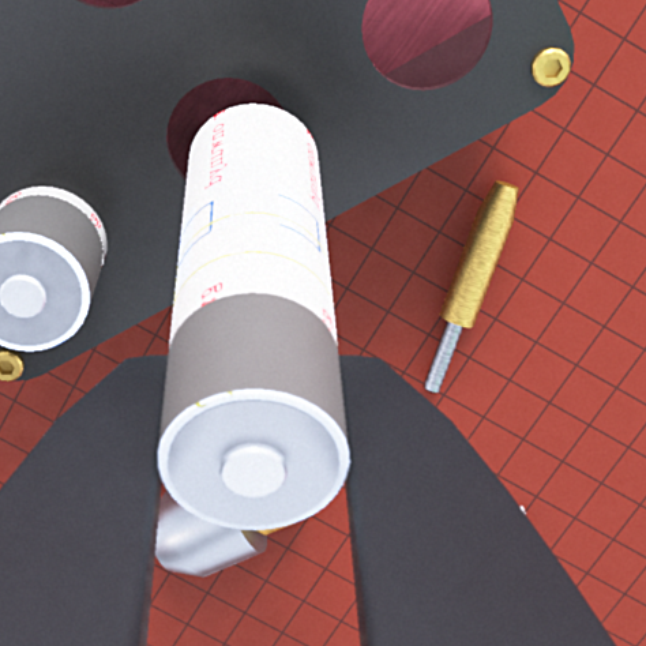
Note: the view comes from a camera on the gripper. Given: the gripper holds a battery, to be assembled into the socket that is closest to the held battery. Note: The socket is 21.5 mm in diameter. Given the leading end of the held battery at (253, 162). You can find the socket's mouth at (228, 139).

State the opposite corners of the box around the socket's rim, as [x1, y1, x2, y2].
[166, 78, 290, 197]
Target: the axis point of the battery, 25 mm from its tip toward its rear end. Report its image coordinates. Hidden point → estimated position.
(253, 244)
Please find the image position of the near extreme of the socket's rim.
(230, 77)
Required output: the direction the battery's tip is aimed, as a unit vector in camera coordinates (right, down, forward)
[0.00, -0.57, 0.82]
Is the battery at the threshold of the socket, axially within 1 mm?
No
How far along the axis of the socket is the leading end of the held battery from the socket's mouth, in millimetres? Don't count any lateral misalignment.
10 mm
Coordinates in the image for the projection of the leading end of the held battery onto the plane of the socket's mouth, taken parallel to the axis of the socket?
(253, 144)
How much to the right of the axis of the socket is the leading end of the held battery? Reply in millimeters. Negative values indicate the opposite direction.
4
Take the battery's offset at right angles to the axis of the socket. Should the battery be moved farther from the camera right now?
No
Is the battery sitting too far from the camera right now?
Yes
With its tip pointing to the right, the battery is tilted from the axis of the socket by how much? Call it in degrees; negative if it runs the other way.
-0.3
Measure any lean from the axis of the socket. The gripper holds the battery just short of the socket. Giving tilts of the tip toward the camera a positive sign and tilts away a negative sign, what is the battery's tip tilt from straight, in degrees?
+10.0°
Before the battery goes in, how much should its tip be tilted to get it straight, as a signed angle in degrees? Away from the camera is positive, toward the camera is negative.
+10.0°
